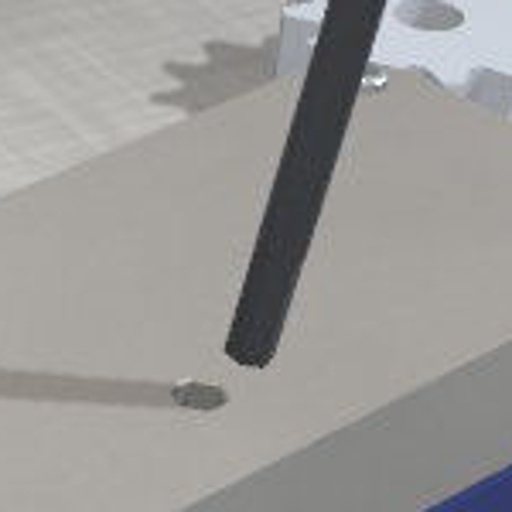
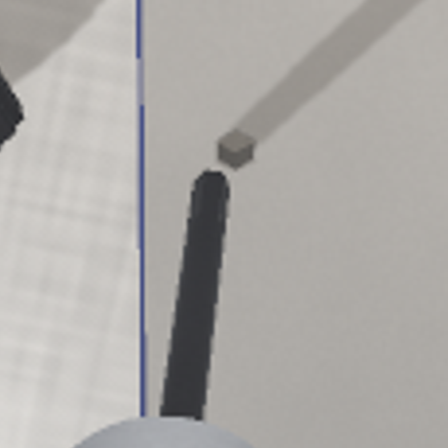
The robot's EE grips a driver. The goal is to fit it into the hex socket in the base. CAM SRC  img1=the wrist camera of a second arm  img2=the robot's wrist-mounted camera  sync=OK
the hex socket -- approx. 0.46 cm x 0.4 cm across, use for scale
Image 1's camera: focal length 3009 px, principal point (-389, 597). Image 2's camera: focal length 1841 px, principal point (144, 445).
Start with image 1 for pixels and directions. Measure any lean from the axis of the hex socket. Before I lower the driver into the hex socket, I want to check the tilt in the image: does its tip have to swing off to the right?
Yes

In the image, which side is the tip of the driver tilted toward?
Left

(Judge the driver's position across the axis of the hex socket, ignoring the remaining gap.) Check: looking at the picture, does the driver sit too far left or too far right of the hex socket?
Too far right

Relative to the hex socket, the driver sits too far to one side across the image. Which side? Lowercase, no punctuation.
right

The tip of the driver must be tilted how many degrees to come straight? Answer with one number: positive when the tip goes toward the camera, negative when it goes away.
-2°

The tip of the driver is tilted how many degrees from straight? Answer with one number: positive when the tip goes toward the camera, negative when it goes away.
+2°
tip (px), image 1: (247, 356)
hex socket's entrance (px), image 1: (199, 393)
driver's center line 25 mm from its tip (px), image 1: (332, 82)
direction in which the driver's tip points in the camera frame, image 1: [-0.13, 0.79, 0.60]
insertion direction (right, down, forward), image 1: [0.00, 0.79, 0.61]
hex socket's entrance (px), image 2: (236, 151)
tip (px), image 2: (211, 183)
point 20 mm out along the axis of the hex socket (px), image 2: (239, 229)
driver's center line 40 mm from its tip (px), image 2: (183, 401)
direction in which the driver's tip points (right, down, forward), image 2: [0.09, -0.62, 0.78]
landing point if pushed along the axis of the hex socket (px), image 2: (211, 168)
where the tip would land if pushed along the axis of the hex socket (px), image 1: (240, 400)
